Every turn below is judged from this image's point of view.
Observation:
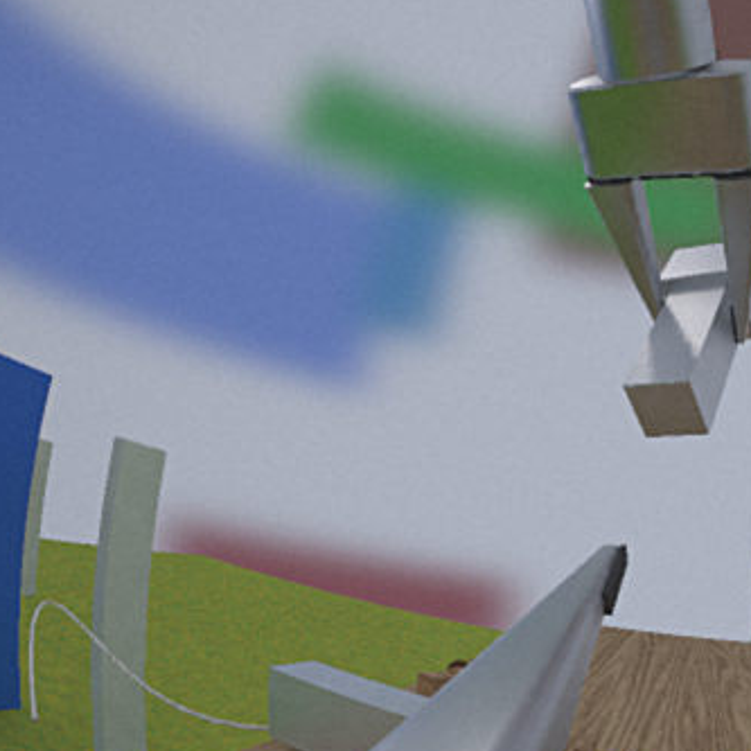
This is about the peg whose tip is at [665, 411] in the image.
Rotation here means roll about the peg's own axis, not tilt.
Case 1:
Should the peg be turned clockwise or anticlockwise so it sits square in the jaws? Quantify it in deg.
8.0° clockwise
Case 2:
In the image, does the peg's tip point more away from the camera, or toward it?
Toward
